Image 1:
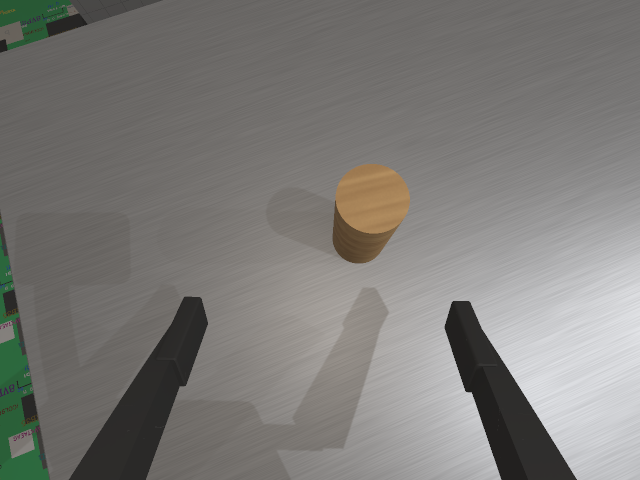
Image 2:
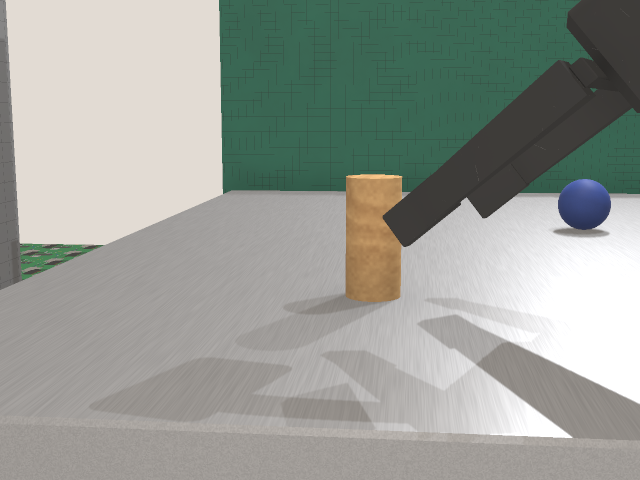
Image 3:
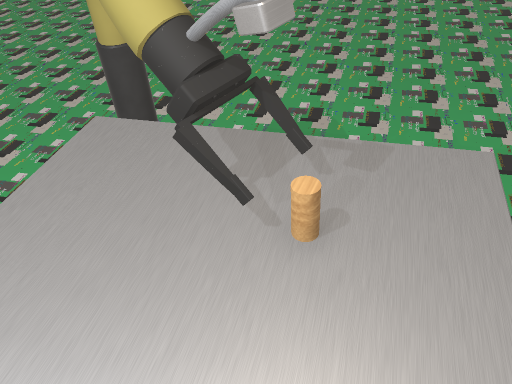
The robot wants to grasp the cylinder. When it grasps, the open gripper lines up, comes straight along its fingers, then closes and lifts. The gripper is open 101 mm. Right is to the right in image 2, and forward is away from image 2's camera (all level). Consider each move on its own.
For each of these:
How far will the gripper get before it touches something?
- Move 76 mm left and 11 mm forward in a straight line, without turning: About 50 mm
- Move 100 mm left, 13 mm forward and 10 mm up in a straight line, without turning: About 49 mm
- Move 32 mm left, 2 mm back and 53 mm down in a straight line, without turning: About 49 mm
